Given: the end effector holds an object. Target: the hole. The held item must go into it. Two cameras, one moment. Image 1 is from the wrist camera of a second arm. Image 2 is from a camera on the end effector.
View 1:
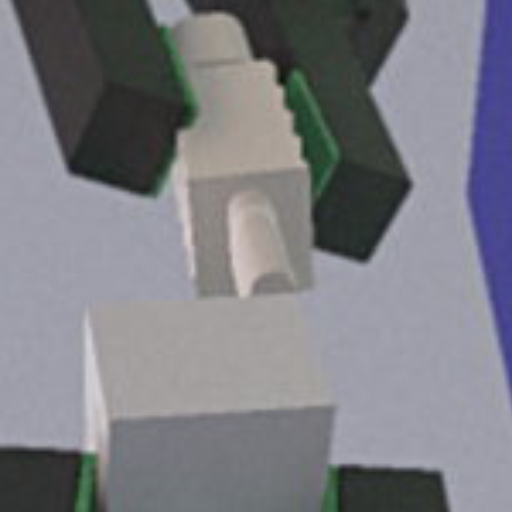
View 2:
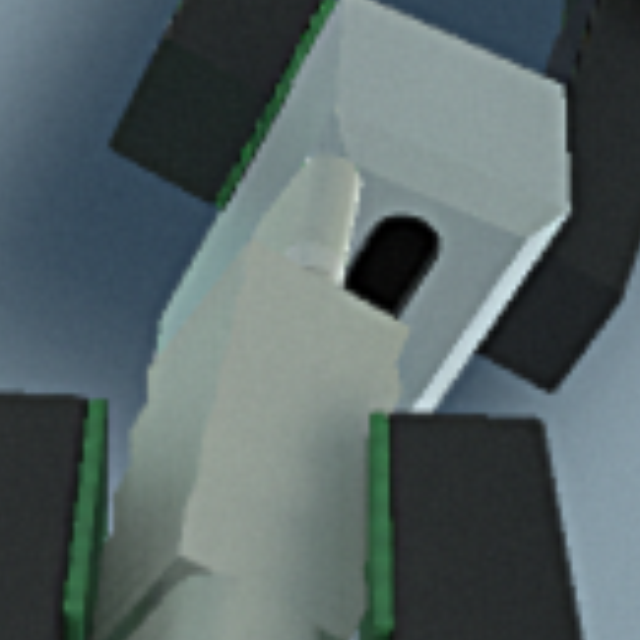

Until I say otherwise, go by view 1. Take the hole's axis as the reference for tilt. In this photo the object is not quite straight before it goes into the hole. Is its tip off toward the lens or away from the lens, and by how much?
Toward the lens, 4.2°
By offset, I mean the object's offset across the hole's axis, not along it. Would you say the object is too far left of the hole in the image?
No
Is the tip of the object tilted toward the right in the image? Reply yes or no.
no
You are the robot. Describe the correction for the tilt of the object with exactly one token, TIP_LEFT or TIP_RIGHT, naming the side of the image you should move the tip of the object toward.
TIP_RIGHT
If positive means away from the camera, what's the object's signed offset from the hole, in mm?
-1.9 mm
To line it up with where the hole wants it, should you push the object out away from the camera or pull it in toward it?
Push out
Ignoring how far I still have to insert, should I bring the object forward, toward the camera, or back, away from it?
I should bring it back.
